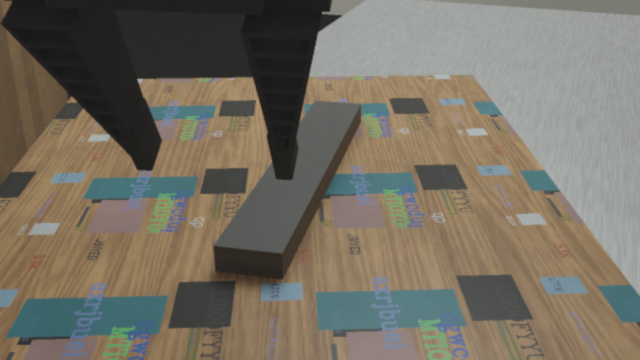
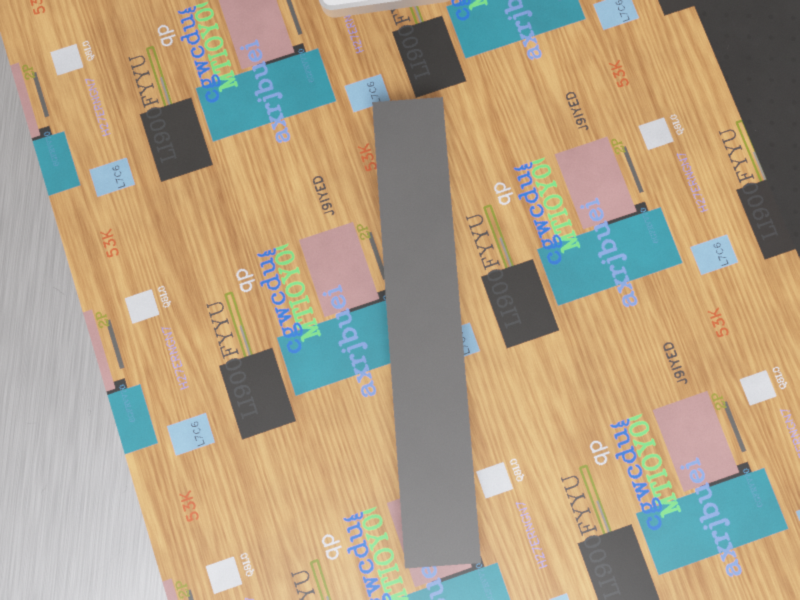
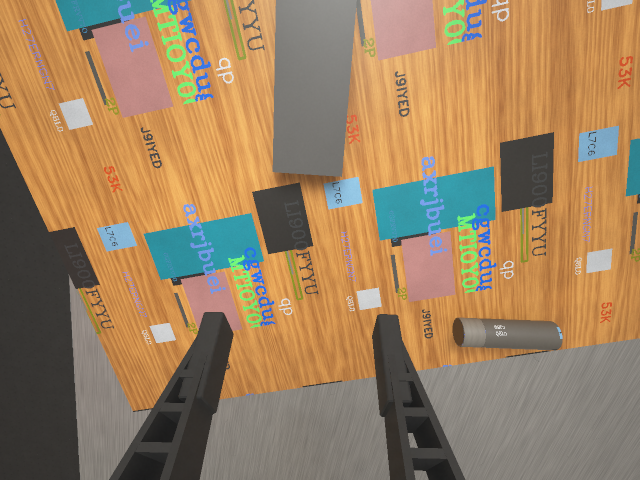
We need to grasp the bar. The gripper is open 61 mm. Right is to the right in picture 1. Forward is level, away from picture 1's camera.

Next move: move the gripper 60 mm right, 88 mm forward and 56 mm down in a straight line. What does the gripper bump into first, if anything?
Nothing
